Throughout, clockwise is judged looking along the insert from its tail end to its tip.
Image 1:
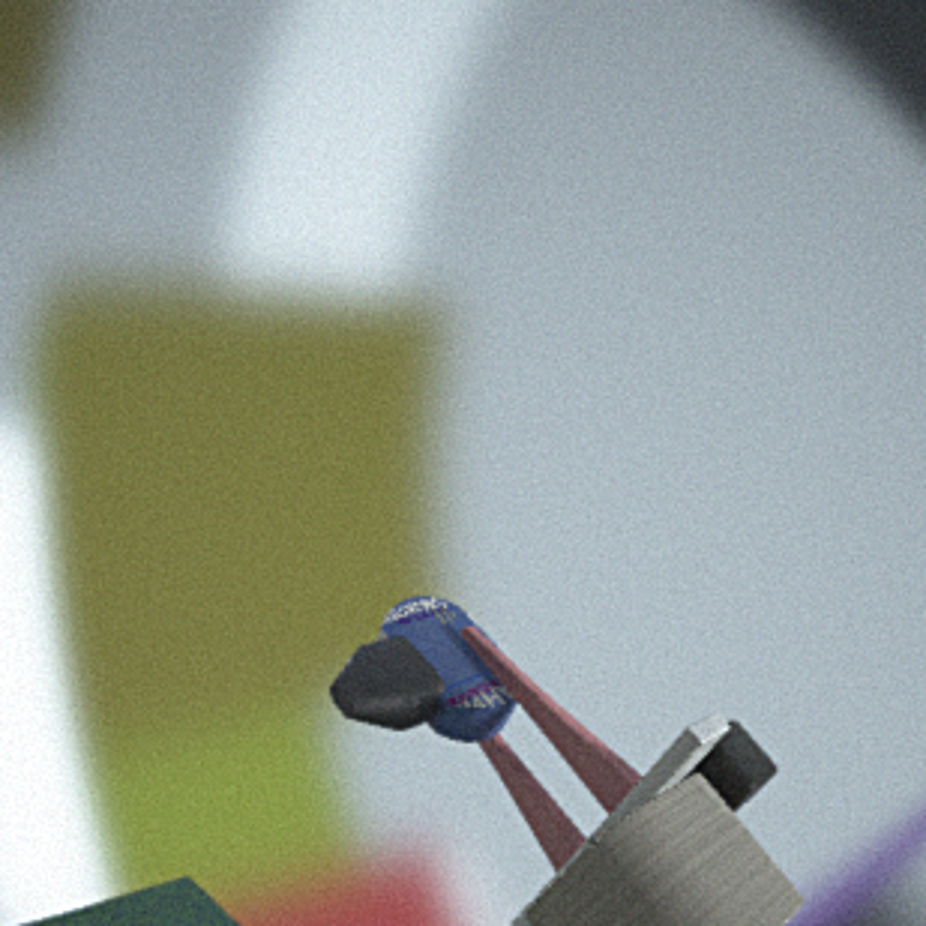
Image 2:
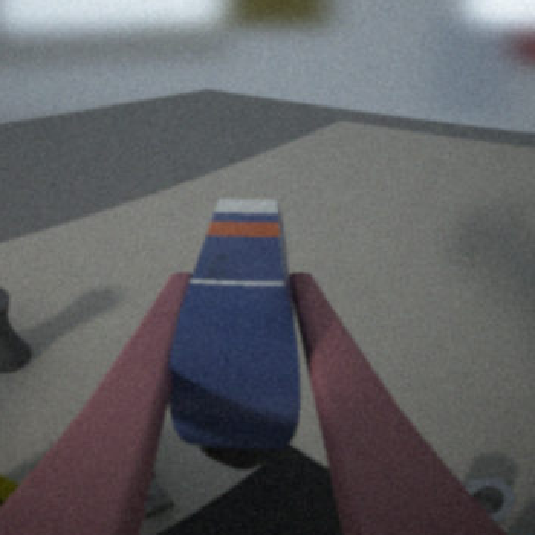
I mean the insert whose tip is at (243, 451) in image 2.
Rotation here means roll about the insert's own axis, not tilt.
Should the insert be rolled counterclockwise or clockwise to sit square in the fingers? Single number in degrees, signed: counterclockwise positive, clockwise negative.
3.2

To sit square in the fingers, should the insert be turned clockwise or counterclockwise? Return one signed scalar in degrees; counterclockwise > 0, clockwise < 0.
3.2

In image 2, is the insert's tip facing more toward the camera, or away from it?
Away
